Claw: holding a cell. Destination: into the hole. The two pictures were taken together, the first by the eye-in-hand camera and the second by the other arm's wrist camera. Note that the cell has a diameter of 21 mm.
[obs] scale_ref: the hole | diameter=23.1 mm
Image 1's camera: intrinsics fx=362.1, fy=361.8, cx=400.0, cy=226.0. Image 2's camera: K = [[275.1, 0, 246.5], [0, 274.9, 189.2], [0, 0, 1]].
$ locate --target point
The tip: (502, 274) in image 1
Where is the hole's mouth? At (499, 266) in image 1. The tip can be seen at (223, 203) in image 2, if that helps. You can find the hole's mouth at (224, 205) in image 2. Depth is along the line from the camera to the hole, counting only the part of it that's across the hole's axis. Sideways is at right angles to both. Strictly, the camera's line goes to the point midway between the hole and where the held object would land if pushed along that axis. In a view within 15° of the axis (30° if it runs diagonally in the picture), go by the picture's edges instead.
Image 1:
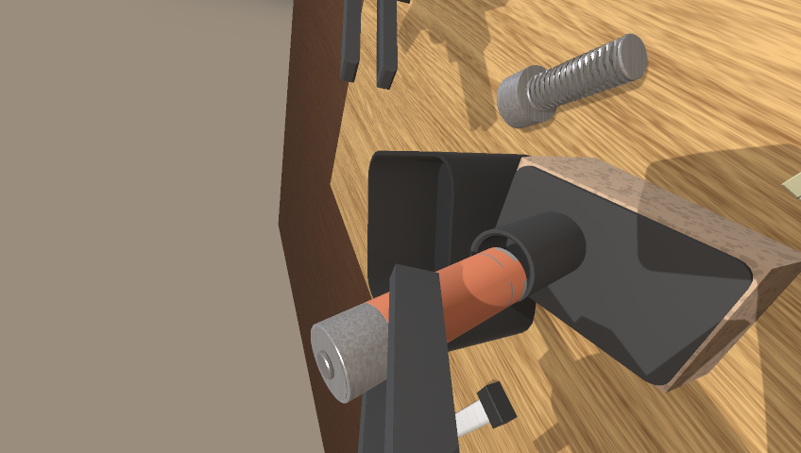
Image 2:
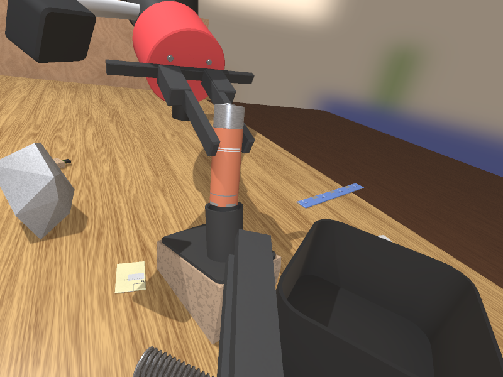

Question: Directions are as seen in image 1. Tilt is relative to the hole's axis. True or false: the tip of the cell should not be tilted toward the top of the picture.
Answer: True
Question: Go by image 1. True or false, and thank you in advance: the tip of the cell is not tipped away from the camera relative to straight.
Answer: True
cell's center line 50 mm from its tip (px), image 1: (391, 331)
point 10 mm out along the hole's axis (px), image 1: (482, 274)
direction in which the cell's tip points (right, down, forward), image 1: [0.79, -0.25, 0.56]
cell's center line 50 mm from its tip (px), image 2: (227, 135)
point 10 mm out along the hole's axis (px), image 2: (223, 192)
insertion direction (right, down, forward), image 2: [0.00, 0.96, 0.27]
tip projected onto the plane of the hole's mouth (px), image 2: (223, 204)
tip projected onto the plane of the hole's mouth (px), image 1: (503, 274)
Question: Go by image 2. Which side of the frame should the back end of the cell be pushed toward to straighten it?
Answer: Left
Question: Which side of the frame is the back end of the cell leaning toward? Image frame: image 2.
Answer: Right
